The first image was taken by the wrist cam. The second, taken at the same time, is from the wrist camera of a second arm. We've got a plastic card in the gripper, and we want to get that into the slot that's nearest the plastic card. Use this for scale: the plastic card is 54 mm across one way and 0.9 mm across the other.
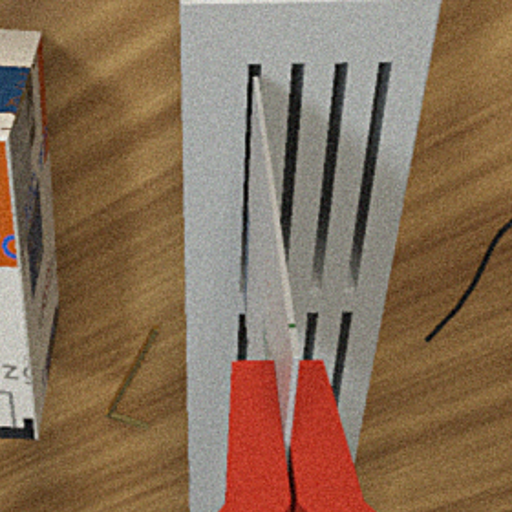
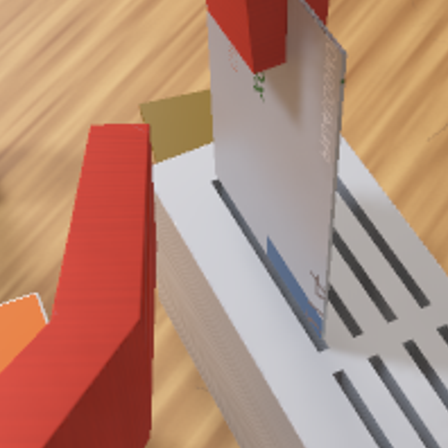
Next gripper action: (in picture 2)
It's lined up and straight, so slide it straight in.
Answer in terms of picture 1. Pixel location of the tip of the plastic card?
[250, 199]
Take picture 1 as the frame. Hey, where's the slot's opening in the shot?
[249, 191]
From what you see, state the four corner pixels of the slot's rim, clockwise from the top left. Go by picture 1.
[248, 64], [261, 64], [250, 293], [239, 293]
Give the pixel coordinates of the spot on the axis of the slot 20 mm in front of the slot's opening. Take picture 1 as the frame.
[254, 239]
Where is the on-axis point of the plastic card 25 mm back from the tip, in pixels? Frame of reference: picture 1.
[257, 263]
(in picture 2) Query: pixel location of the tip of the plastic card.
[266, 251]
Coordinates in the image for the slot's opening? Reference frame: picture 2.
[266, 260]
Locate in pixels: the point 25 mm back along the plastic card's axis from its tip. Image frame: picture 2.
[267, 182]
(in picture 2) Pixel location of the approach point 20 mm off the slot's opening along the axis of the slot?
[266, 206]
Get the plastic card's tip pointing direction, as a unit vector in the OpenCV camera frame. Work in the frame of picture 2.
[0.05, 0.61, 0.79]
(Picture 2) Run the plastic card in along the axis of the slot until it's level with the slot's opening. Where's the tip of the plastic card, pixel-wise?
[266, 260]
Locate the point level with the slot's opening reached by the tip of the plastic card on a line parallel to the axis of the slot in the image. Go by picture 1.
[249, 191]
